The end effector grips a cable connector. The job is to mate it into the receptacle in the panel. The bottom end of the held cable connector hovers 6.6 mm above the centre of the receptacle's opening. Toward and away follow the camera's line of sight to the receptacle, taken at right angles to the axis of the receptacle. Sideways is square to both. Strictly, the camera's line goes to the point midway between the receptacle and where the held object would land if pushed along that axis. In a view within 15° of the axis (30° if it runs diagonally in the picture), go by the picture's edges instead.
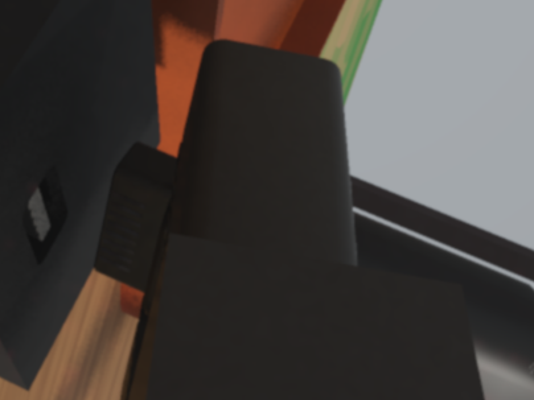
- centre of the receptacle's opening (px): [46, 216]
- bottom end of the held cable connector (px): [115, 205]
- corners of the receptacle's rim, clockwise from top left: [54, 159], [69, 215], [39, 268], [20, 216]
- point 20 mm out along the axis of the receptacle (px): [220, 294]
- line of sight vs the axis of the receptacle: 74 degrees
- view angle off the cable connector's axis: 77 degrees
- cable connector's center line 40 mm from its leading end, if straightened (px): [487, 368]
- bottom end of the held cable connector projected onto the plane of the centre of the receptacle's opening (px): [58, 181]
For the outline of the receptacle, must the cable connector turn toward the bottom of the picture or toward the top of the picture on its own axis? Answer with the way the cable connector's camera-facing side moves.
down
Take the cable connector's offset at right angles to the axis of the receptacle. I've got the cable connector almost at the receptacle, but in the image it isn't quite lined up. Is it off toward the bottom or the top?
top
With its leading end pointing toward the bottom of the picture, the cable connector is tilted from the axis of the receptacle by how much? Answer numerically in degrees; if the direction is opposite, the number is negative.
0
